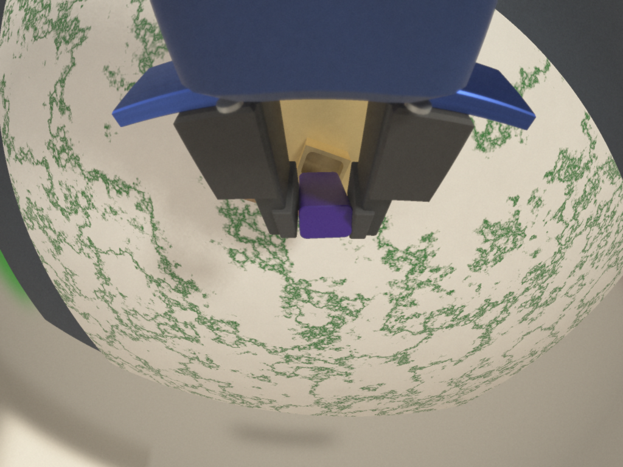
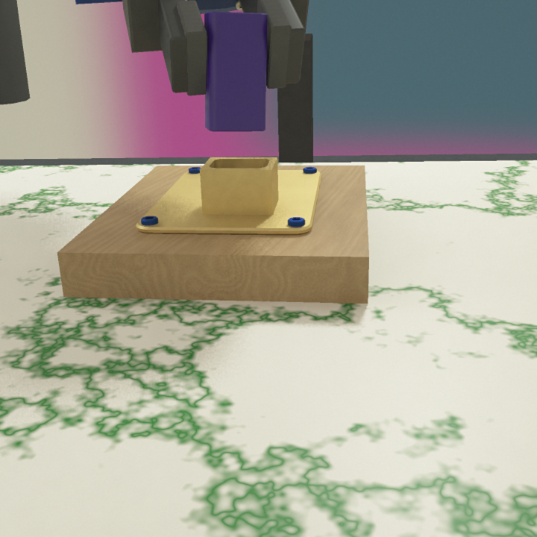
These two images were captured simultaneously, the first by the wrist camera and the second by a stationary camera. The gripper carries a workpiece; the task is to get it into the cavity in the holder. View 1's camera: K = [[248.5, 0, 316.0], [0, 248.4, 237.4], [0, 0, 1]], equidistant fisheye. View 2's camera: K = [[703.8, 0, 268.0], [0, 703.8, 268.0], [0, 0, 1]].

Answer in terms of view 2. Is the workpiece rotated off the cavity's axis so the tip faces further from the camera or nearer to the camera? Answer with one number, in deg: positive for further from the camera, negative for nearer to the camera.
-4
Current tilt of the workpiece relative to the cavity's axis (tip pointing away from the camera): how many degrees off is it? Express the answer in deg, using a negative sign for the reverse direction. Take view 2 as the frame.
-4
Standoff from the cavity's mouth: 13.6 mm
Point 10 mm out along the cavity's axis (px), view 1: (322, 175)
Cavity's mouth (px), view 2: (239, 163)
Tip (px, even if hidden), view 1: (318, 185)
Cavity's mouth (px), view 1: (322, 168)
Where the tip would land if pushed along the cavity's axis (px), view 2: (236, 165)
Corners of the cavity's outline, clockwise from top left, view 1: (308, 150), (345, 163), (335, 186), (299, 174)
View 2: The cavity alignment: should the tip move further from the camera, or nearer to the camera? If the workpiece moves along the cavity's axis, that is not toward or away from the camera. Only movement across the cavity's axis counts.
Further
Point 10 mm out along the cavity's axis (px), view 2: (238, 137)
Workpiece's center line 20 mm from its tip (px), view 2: (235, 73)
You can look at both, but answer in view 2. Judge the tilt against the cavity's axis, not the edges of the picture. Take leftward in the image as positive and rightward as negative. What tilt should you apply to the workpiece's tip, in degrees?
-3°
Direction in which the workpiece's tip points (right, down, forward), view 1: [-0.06, -0.55, 0.83]
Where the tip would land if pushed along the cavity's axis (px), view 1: (318, 175)
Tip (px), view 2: (235, 129)
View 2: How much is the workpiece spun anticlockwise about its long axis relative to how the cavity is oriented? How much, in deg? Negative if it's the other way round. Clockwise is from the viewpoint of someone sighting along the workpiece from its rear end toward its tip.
20
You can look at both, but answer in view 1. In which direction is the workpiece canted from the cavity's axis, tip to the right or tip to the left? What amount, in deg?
4 deg left
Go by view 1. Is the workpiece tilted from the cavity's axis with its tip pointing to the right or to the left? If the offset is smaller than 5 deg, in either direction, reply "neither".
neither
